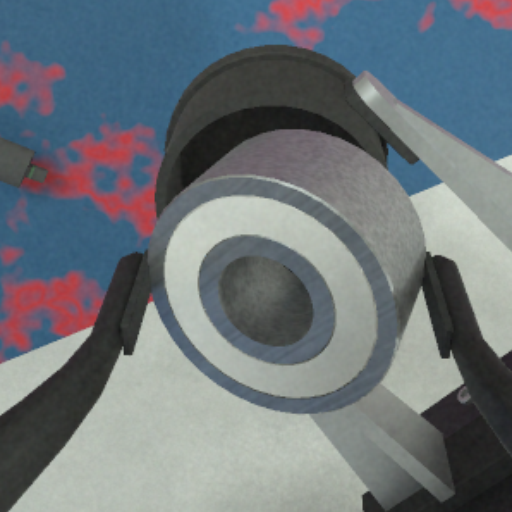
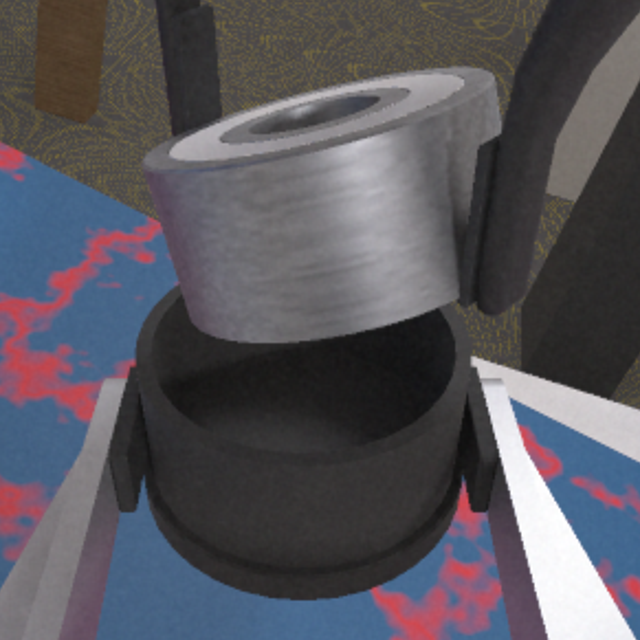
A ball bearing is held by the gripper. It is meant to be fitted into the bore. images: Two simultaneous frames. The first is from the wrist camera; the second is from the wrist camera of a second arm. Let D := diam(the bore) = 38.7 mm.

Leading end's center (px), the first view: [308, 240]
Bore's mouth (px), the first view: [274, 206]
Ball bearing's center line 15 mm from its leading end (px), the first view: [271, 291]
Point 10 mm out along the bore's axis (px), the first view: [272, 236]
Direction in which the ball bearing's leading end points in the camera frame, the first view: [0.36, -0.34, 0.87]
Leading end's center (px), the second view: [348, 269]
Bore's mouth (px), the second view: [303, 341]
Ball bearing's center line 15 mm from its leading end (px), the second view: [319, 139]
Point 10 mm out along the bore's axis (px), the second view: [303, 277]
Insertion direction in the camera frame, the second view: [0.00, 0.74, 0.67]
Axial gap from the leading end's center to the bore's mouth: 13.4 mm
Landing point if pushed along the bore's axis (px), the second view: [344, 357]
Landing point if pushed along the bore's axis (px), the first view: [306, 199]

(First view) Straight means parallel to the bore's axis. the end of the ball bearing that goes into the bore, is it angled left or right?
right

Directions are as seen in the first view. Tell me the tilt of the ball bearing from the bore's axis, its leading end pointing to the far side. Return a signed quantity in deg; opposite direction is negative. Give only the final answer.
2

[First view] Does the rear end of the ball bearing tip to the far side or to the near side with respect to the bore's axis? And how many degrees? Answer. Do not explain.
Near side, 2°

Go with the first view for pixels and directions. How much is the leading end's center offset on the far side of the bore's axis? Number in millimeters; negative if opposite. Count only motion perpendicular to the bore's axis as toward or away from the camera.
-1.5
